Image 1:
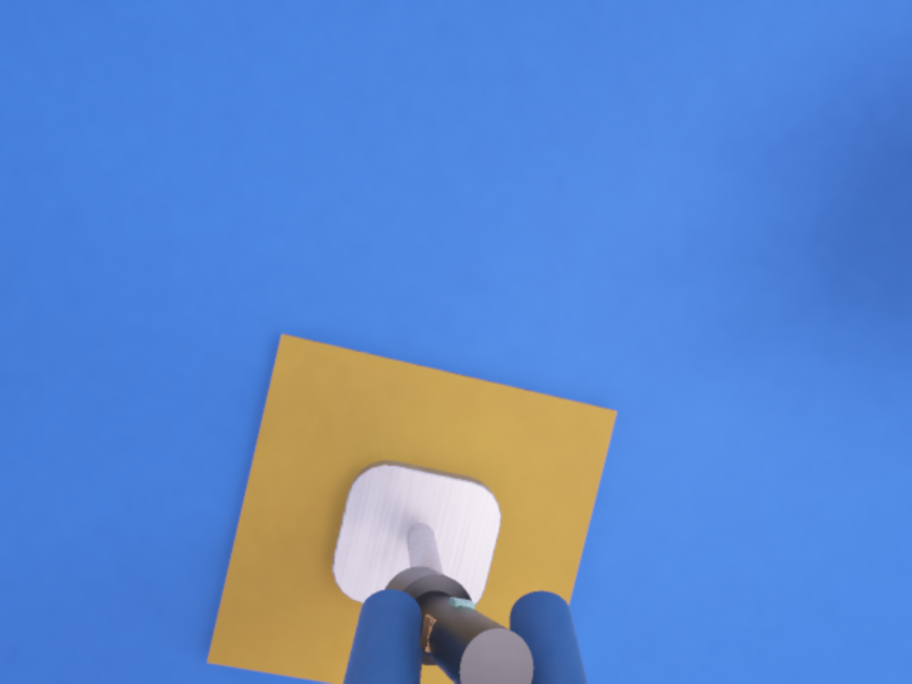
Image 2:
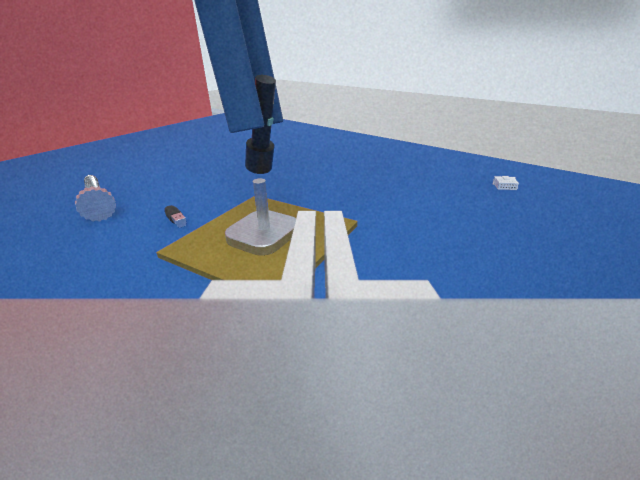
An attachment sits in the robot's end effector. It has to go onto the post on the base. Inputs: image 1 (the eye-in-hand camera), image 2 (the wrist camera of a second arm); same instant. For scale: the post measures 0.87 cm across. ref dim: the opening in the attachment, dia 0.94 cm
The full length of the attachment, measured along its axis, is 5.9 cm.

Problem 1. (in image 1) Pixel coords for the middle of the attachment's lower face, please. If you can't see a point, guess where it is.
[417, 606]

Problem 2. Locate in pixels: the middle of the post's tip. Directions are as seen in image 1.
[428, 586]

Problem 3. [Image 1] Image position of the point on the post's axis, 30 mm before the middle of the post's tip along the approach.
[439, 647]

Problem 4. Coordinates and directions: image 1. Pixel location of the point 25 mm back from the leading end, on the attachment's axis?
[443, 626]

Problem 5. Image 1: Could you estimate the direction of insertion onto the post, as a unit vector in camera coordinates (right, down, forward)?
[-0.11, -0.07, 0.99]

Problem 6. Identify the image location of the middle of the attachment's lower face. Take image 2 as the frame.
[258, 166]

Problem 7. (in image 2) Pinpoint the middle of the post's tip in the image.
[259, 180]

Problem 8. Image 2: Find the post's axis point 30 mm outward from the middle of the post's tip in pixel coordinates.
[253, 137]

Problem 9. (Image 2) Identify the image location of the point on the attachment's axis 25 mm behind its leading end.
[261, 133]

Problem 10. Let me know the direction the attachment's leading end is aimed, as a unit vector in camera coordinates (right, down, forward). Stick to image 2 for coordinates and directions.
[-0.19, 0.69, 0.69]

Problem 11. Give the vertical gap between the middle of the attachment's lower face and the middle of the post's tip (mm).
9

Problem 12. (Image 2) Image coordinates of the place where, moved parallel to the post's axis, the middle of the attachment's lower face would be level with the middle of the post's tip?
[260, 179]

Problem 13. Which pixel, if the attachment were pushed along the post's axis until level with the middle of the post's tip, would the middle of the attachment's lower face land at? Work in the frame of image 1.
[415, 590]

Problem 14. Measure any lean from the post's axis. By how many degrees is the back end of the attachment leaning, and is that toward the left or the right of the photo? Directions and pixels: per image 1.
11°, toward the right.

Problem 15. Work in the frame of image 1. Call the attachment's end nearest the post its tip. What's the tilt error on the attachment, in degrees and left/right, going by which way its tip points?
11° left

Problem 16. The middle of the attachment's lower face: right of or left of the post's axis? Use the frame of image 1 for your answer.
Left

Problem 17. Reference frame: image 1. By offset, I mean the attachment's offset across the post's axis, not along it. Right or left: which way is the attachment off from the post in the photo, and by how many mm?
Left, 3 mm

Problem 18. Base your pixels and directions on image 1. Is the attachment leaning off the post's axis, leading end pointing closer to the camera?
No

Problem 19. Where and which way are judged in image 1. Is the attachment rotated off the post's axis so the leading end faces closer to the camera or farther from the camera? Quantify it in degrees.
14° farther
